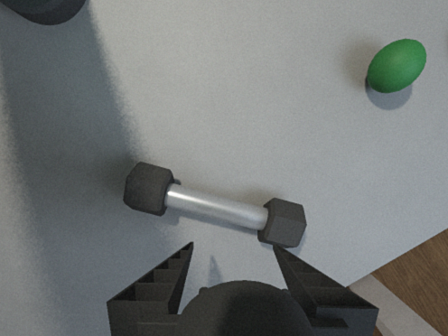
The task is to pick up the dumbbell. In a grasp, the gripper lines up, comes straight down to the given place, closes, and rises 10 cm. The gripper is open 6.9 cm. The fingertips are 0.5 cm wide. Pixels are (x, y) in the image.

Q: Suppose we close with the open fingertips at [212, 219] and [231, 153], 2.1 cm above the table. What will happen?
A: It's held firmly, and lifts cleanly.
